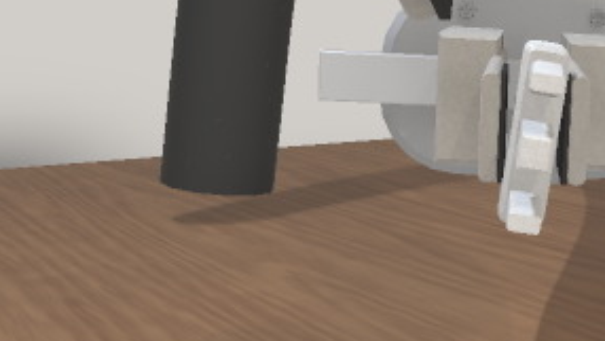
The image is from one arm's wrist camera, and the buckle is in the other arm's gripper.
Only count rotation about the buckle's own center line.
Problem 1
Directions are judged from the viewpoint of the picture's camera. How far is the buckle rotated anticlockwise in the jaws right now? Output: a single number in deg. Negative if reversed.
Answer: -6.8

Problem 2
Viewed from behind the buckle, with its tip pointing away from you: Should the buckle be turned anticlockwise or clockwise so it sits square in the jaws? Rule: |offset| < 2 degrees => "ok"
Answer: clockwise

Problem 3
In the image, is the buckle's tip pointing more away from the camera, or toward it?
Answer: toward

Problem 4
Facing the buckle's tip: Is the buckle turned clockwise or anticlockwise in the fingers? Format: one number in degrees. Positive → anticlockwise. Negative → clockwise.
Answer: -6.8
